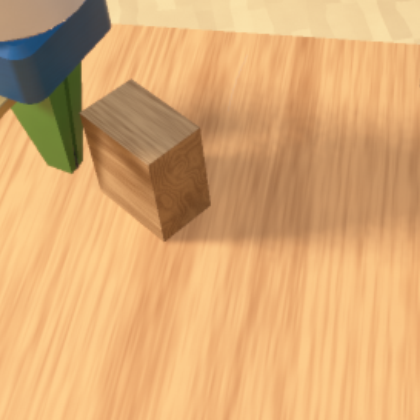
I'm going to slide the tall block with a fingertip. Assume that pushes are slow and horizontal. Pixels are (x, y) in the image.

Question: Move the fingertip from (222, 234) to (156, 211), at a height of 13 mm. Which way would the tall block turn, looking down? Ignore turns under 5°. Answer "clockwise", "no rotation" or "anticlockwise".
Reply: clockwise
